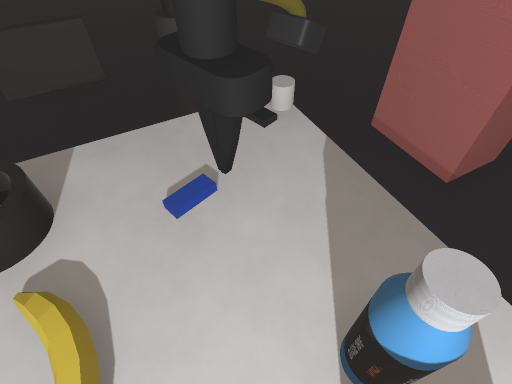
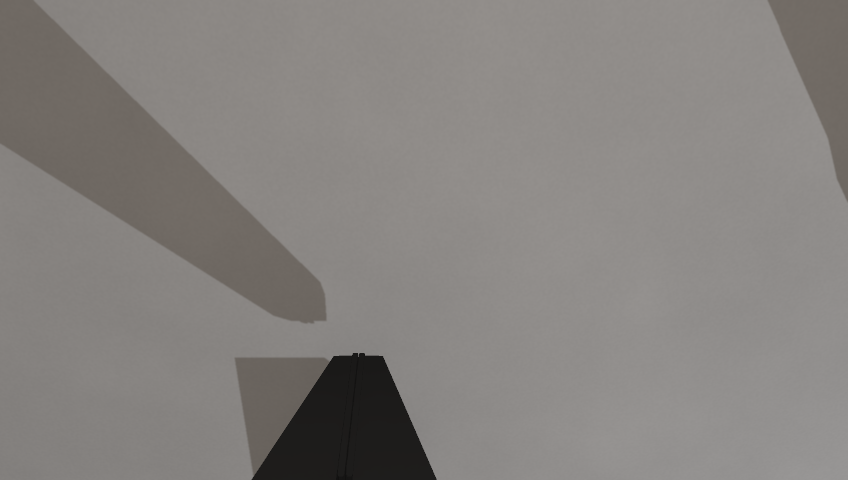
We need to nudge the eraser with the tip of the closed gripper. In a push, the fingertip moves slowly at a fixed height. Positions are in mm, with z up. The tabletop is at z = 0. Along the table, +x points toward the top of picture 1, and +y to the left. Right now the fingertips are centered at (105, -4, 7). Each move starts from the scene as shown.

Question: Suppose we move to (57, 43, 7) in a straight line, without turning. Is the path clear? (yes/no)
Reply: no

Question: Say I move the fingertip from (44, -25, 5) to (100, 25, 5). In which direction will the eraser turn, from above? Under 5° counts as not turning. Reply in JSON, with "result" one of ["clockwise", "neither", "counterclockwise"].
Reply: {"result": "counterclockwise"}

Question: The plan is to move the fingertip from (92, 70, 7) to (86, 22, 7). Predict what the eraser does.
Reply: It slides, and turns clockwise by about 20° (seen from above).

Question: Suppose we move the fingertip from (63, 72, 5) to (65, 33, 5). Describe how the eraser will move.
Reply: It slides, and turns counterclockwise by about 35° (seen from above).

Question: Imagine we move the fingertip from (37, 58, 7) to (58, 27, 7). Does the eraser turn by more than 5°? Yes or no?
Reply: Yes

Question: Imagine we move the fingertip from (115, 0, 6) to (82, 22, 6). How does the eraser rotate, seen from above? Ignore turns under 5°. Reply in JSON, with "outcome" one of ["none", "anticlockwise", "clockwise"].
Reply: {"outcome": "none"}

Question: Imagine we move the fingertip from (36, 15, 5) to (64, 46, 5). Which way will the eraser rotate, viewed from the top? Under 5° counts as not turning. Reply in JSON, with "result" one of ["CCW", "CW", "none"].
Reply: {"result": "CW"}

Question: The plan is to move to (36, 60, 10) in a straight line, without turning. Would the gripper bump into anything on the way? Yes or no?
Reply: Yes

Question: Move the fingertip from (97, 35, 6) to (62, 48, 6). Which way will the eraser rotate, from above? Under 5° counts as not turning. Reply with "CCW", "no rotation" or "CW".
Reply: CCW

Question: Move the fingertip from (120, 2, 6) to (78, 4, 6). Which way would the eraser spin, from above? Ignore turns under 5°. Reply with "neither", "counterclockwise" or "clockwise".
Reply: clockwise
